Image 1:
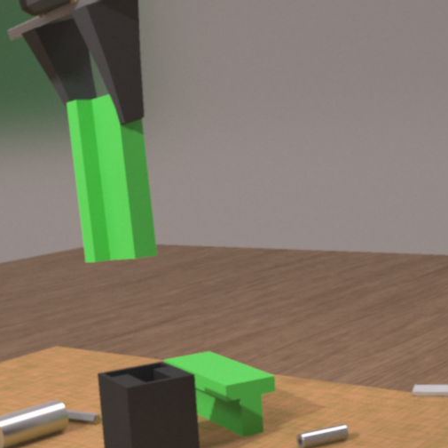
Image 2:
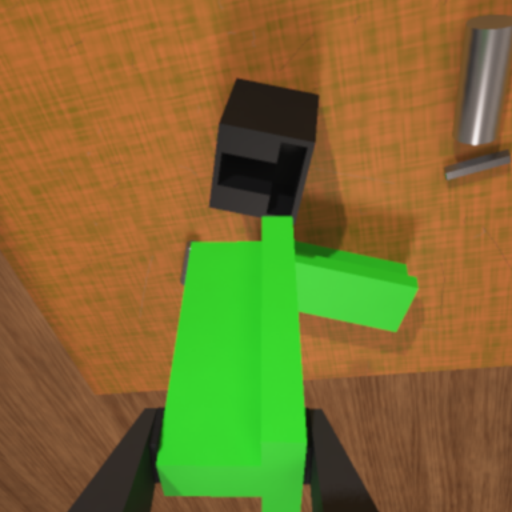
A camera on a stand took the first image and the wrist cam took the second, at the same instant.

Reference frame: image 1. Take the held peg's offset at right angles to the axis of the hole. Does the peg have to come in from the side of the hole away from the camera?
No
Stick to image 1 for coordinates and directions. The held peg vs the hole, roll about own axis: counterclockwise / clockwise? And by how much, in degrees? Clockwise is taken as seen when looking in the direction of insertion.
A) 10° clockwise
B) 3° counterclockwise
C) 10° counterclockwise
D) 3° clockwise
C
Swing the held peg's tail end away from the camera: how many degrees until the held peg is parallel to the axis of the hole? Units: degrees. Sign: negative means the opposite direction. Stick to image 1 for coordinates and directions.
-6
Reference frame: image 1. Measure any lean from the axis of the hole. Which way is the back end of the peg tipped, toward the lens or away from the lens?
Away from the lens
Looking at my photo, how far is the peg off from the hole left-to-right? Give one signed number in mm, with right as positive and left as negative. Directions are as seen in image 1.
-4.3 mm
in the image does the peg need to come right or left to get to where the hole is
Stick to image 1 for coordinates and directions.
right
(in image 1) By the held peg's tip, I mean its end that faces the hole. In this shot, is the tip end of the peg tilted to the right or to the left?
It's tilted to the right.
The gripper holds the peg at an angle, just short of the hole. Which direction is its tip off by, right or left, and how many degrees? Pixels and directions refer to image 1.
Right, 2 degrees
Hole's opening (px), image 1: [145, 373]
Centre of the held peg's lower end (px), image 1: [128, 258]
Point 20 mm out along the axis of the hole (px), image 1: [142, 341]
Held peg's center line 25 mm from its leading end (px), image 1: [123, 215]
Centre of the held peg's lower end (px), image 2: [241, 258]
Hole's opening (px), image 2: [259, 176]
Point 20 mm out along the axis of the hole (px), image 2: [254, 198]
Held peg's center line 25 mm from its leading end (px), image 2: [239, 303]
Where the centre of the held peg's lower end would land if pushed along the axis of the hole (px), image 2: [261, 168]
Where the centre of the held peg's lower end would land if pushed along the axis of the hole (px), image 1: [138, 374]
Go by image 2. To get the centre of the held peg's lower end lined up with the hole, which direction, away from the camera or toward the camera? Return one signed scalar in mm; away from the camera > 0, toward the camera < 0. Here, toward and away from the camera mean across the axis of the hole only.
4.5
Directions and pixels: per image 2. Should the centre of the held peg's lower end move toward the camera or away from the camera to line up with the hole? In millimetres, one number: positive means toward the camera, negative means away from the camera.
-4.5
